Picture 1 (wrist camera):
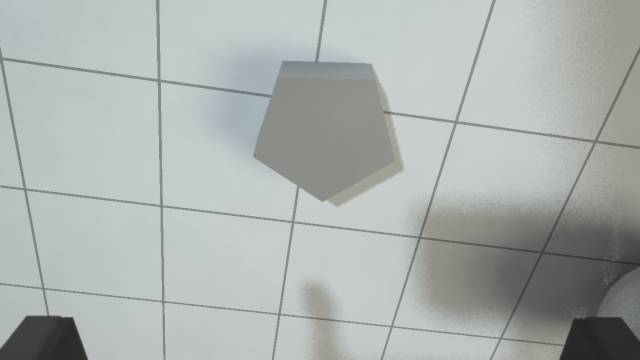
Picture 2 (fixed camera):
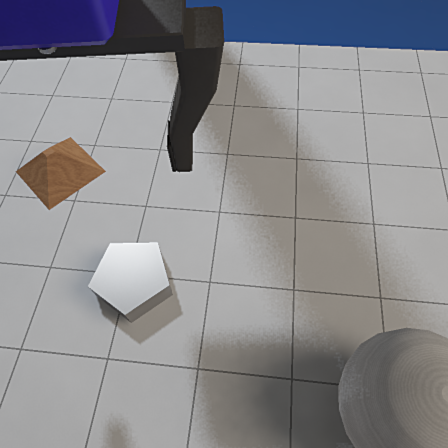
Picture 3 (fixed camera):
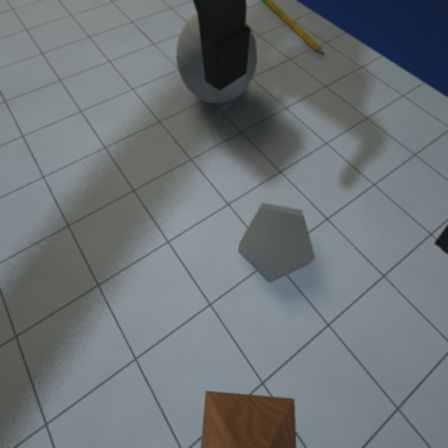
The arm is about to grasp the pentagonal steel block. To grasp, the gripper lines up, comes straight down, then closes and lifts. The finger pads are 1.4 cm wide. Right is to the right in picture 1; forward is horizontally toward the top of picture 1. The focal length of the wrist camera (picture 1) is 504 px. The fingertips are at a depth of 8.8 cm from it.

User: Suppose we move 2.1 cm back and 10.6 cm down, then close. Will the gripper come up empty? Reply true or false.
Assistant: false

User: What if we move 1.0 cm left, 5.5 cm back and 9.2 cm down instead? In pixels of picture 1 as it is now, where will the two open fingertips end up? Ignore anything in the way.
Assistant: [188, 253] and [402, 254]
